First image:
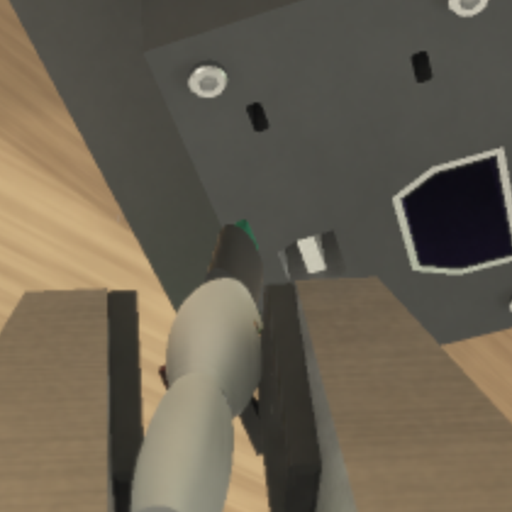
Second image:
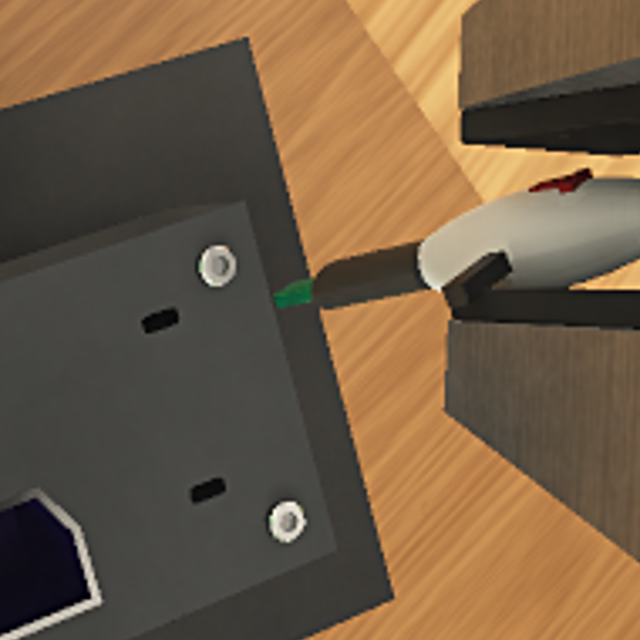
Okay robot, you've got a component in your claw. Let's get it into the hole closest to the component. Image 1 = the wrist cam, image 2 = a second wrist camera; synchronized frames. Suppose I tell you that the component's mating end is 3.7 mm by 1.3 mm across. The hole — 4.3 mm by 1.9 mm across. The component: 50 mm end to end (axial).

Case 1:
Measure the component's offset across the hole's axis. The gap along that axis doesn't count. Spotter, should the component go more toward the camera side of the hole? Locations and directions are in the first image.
No
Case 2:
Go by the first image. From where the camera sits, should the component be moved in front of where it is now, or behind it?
behind
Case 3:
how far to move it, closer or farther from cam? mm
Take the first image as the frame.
farther, 2.1 mm
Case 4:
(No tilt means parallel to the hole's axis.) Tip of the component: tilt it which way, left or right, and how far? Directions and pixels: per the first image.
9° to the left
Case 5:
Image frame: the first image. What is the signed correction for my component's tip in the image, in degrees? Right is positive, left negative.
-9°
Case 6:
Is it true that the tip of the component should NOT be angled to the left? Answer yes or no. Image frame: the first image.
no
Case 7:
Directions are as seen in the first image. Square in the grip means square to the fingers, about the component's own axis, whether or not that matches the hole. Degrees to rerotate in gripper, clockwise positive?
+22°
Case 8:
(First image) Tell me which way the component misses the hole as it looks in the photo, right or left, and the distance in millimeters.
Left, 2.6 millimeters
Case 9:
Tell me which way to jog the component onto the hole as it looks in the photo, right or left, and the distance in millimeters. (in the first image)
Right, 2.6 millimeters
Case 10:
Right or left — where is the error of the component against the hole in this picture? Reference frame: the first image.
Left
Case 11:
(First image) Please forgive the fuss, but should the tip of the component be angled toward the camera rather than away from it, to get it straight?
Yes
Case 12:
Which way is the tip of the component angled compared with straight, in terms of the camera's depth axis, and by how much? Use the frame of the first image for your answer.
Away from the camera, 21°
